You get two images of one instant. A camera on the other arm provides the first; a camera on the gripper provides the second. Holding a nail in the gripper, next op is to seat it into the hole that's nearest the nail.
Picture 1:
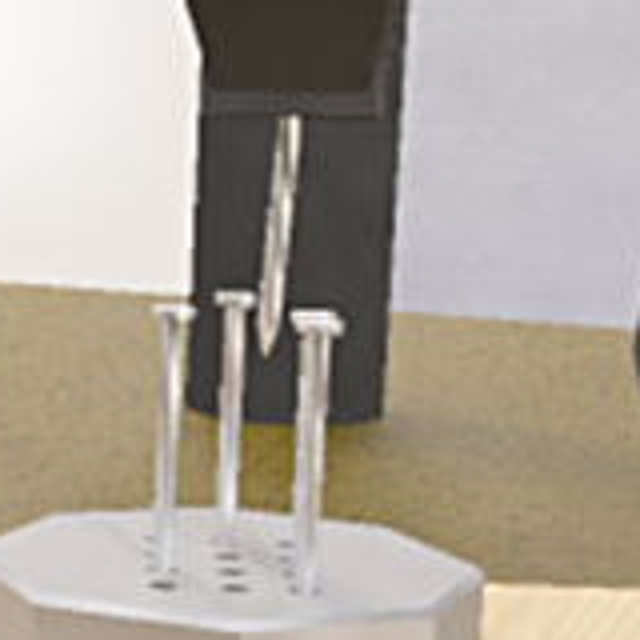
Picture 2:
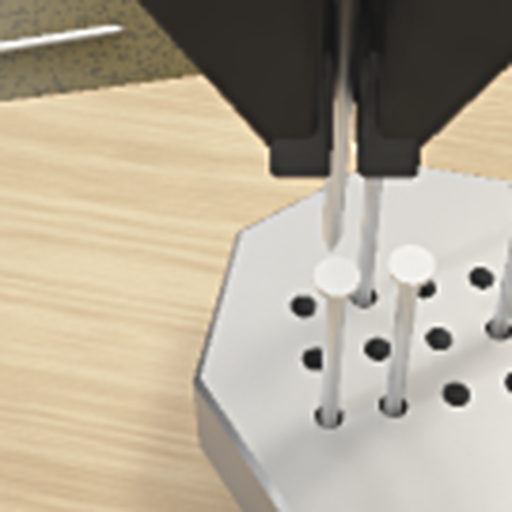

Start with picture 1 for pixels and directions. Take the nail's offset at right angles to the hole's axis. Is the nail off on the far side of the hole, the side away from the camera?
Yes
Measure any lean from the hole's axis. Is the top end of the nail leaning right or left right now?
Right
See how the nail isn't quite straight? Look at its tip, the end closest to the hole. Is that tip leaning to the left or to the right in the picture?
Left
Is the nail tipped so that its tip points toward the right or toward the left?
Its tip points toward the left.
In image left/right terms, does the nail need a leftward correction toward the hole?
Yes
